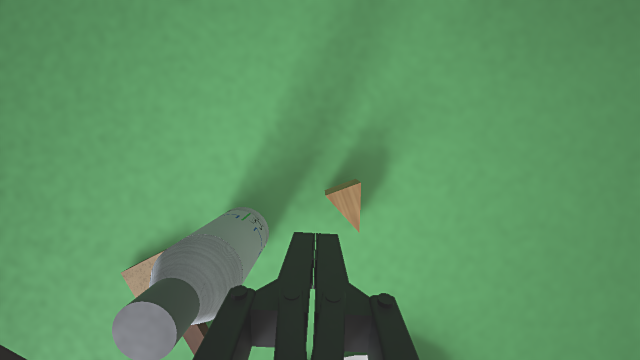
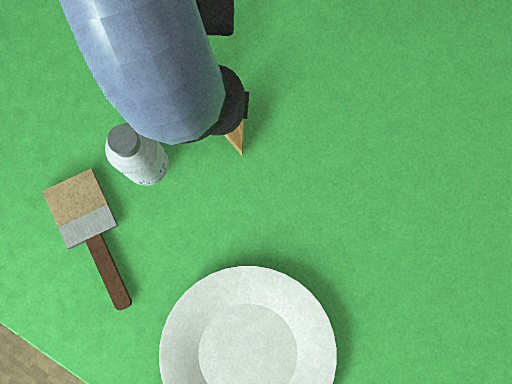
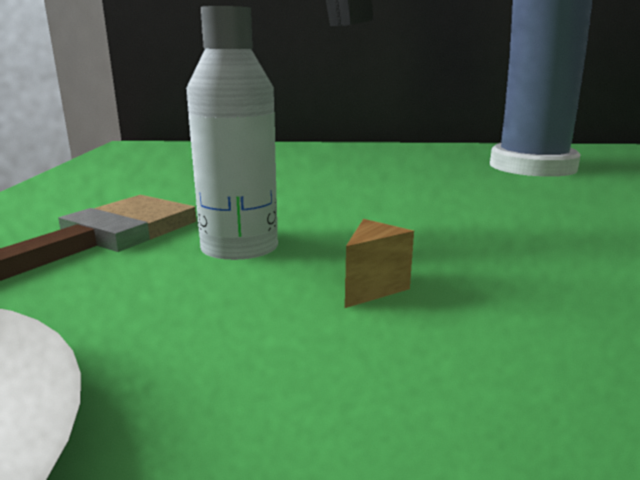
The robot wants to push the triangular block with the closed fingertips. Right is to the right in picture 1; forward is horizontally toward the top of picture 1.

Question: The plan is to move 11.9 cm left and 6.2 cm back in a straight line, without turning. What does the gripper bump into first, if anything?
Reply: The bottle
